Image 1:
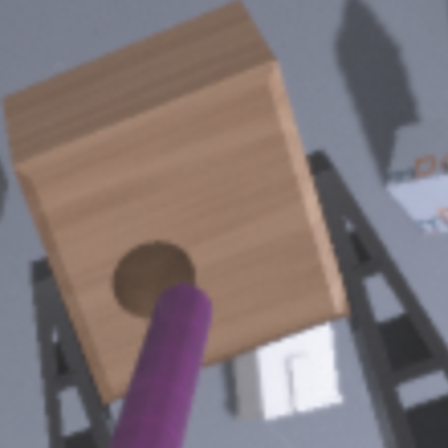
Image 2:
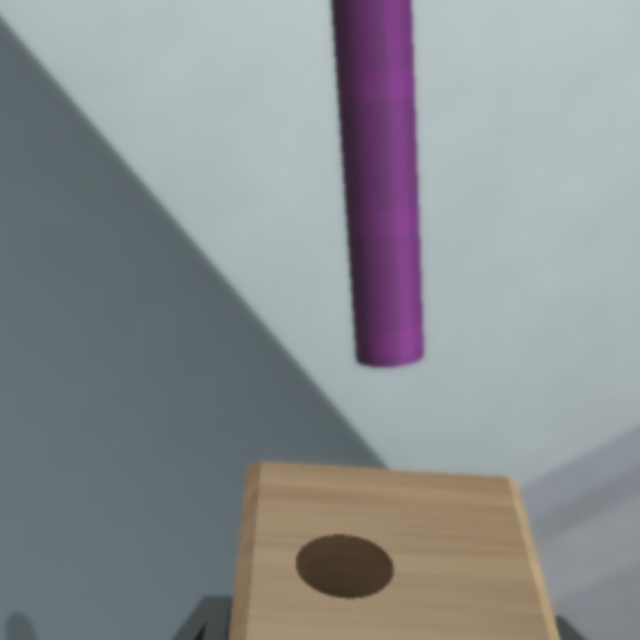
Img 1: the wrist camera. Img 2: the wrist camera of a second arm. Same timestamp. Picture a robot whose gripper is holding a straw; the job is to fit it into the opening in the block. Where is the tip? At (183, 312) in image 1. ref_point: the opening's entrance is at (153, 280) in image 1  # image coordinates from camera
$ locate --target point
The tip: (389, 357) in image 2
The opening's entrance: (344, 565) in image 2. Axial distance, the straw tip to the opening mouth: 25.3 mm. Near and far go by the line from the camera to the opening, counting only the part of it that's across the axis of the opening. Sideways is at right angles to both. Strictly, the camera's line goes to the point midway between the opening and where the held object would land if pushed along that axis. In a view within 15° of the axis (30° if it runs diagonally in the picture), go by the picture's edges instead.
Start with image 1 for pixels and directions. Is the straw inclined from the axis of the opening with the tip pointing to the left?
No
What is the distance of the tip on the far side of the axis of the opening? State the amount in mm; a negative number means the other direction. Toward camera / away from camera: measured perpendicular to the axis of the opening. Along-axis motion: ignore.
-5.6
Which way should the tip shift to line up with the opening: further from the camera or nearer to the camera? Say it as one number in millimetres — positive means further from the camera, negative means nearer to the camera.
+5.6
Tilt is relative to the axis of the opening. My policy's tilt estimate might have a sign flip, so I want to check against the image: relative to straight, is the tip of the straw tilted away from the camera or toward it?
The tip is tilted away from the camera.
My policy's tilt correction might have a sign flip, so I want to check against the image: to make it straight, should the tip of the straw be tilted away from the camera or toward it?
The tip should be tilted toward the camera.
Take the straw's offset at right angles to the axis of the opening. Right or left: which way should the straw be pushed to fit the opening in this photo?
It should be pushed to the left.
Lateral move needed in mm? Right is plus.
-2.5 mm
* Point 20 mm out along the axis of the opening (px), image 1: (171, 338)
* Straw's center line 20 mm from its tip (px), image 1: (170, 360)
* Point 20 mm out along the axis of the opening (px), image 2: (361, 424)
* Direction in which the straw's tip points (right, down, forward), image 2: [0.10, 0.87, 0.47]
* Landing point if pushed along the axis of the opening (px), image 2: (365, 538)
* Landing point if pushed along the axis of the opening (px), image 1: (160, 240)
